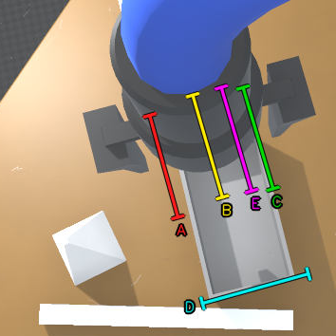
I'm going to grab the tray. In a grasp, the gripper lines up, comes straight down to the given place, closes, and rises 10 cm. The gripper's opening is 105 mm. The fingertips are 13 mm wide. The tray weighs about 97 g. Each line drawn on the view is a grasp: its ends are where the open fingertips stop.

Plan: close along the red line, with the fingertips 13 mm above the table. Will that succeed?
No
